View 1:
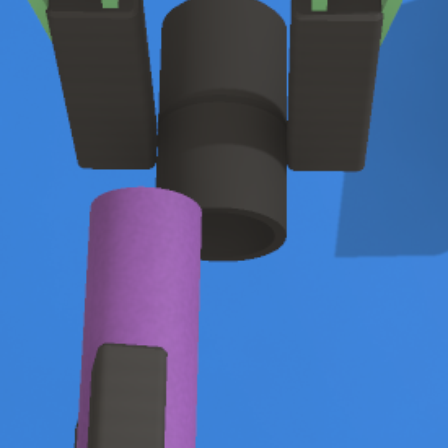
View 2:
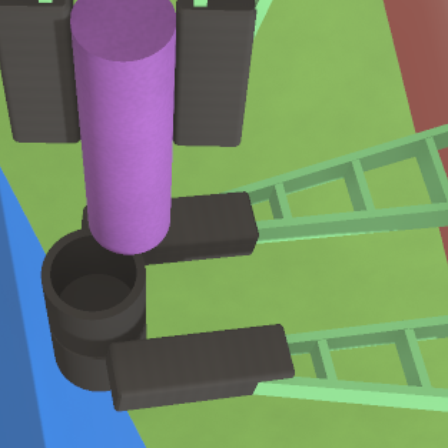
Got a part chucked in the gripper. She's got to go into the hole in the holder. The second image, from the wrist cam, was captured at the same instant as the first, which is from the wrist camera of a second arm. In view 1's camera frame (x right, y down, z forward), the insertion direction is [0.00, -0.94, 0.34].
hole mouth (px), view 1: (220, 235)
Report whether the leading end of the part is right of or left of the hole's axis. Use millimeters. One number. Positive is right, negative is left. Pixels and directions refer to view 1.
-10.0
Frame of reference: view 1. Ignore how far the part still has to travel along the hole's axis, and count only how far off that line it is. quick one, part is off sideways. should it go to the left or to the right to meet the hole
to the right
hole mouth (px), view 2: (93, 272)
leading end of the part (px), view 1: (146, 211)
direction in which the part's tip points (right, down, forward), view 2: [-0.02, 0.47, 0.88]
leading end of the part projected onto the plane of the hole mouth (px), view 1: (146, 210)
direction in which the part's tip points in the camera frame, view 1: [0.00, -0.94, 0.34]
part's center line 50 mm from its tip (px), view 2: (123, 37)
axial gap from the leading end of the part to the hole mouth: 0.2 mm
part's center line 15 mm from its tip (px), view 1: (141, 318)
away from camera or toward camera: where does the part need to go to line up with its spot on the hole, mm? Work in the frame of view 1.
away from camera, 7.3 mm
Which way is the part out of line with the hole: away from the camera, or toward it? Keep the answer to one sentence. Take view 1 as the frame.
It is out of line toward the camera.
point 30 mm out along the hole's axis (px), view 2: (85, 180)
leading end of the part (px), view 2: (129, 218)
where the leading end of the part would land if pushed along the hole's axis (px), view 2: (129, 219)
